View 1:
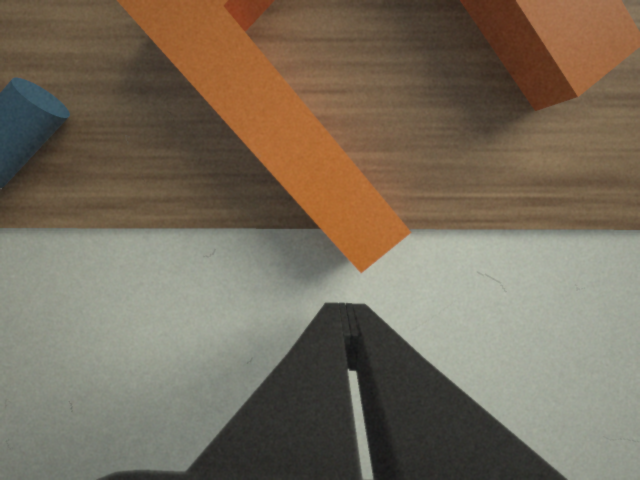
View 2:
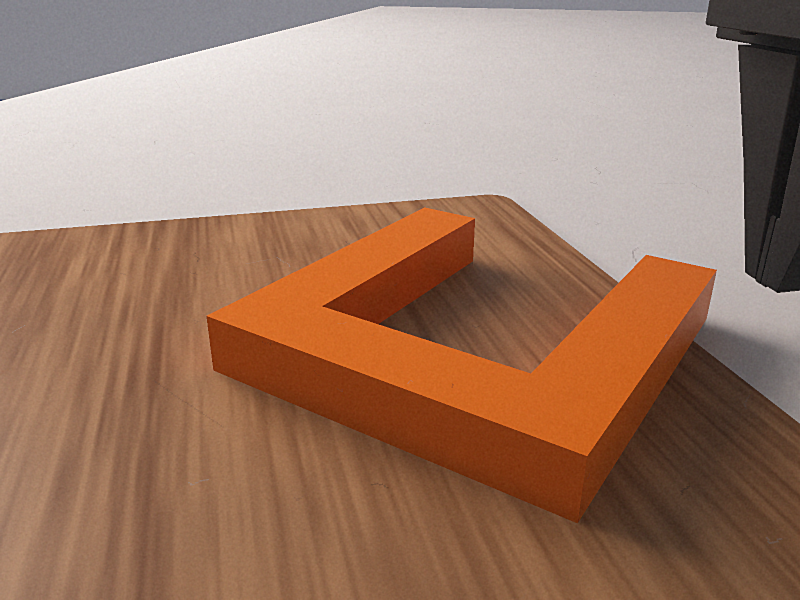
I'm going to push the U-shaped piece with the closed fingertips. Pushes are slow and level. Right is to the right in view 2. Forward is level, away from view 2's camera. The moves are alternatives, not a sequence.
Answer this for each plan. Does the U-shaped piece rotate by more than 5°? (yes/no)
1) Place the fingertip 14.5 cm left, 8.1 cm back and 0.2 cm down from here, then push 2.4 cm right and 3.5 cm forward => no
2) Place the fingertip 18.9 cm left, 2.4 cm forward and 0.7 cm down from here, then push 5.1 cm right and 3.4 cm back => no
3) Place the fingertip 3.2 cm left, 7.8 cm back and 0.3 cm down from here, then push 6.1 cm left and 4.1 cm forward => no
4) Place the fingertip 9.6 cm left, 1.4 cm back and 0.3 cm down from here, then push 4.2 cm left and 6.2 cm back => no
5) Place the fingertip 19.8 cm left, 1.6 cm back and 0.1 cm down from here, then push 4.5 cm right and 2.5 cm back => yes
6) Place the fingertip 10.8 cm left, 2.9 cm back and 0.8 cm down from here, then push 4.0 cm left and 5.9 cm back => no
